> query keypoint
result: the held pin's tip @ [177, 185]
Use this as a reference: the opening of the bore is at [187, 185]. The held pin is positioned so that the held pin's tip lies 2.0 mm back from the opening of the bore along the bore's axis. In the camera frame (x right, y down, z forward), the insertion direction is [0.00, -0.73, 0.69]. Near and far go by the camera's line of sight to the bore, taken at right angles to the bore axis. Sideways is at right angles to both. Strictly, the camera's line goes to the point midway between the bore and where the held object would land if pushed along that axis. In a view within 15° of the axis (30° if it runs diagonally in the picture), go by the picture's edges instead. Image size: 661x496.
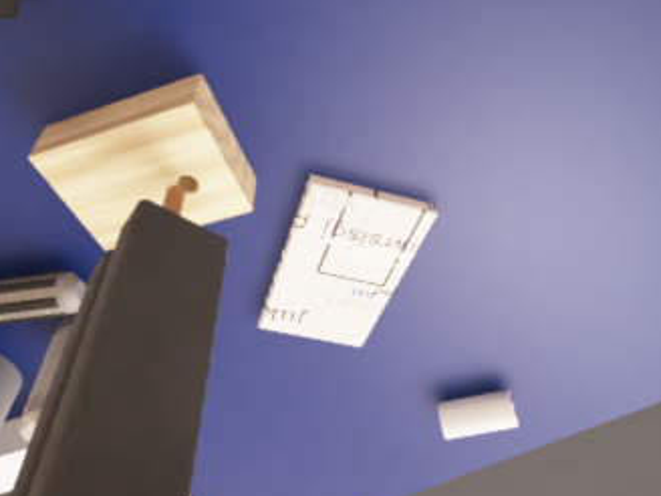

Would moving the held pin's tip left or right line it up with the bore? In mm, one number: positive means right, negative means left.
+2
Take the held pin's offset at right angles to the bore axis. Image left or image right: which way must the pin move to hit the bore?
Image right
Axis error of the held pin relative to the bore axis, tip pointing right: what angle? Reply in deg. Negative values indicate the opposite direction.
0
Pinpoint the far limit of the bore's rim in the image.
[185, 193]
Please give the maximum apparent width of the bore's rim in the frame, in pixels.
22 px
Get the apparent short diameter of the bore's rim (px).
17 px
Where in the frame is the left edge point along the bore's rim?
[176, 182]
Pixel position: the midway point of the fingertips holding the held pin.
[159, 255]
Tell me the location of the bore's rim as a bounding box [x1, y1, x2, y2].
[176, 176, 197, 193]
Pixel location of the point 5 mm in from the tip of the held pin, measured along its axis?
[174, 198]
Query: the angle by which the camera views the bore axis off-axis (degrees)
39°
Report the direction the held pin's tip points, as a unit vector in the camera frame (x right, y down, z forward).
[0.00, -0.73, 0.69]
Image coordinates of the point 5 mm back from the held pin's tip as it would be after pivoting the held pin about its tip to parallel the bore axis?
[174, 198]
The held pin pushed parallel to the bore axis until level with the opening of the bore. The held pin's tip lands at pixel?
[179, 180]
